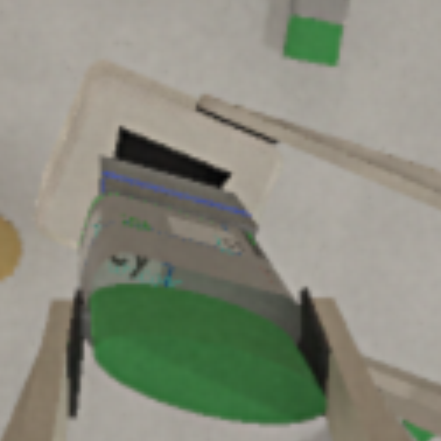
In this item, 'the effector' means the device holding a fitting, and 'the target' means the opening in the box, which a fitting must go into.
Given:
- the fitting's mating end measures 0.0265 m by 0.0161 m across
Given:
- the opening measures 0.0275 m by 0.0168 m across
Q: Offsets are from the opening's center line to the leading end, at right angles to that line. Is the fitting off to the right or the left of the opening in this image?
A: The left

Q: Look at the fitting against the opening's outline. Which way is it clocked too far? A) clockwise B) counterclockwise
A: B
